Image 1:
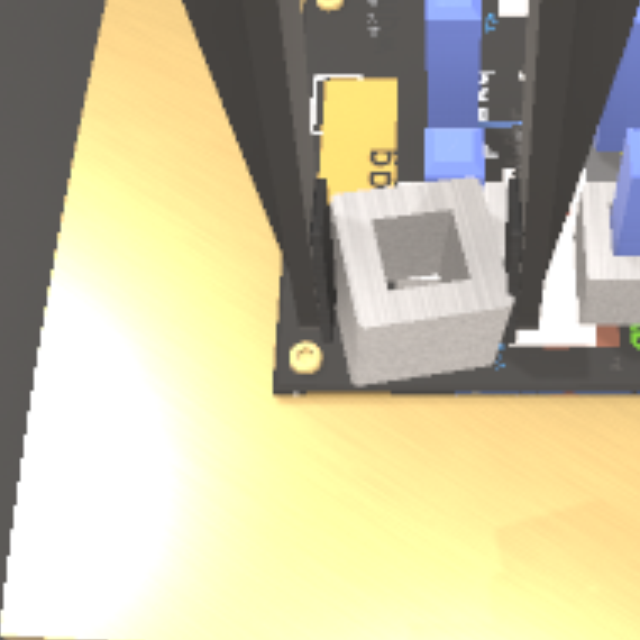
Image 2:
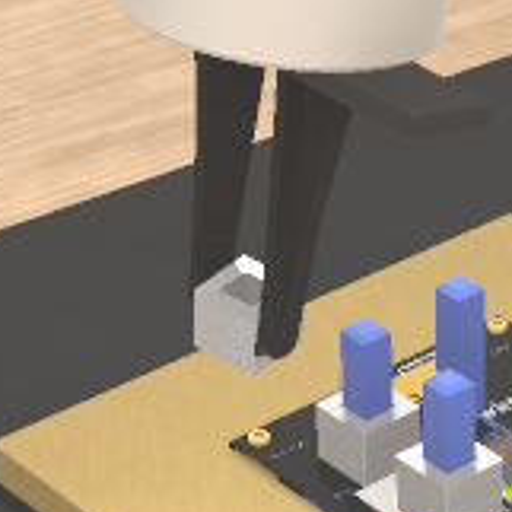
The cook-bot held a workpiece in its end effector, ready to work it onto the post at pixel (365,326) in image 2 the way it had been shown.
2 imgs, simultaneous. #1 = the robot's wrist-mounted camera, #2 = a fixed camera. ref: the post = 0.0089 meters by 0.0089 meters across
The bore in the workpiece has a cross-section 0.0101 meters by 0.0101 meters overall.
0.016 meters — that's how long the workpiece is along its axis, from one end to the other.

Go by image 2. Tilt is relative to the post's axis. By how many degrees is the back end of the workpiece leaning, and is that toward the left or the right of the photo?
4.0°, toward the right.

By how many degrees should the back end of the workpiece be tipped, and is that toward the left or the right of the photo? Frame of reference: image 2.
4.0°, toward the left.

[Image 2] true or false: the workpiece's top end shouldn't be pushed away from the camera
false

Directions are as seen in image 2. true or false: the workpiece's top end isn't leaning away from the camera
true

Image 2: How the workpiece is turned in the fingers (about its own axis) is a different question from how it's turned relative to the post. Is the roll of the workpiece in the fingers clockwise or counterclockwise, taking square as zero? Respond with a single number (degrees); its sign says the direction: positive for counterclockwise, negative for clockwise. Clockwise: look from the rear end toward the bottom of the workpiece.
12.9

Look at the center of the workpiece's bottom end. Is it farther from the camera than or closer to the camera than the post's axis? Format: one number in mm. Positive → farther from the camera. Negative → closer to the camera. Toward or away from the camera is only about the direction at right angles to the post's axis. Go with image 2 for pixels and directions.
-14.1

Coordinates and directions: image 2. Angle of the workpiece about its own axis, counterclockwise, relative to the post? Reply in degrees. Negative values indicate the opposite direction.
12.9
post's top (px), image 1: [454, 145]
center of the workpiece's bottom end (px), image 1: [409, 312]
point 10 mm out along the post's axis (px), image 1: [454, 103]
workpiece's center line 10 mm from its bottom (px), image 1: [416, 274]
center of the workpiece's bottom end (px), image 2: [248, 343]
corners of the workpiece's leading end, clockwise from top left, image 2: [191, 345], [242, 309], [304, 341], [253, 377]
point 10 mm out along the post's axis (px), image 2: [364, 290]
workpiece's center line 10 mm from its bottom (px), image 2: [249, 309]
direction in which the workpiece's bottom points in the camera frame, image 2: [-0.10, 0.75, 0.65]
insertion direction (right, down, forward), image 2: [-0.02, 0.81, 0.59]
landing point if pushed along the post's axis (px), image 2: [249, 361]
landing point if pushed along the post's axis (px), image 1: [410, 331]

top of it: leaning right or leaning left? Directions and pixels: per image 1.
right

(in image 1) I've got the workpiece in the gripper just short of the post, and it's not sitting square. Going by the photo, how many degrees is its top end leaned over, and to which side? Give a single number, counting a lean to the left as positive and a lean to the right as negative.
-6.5°
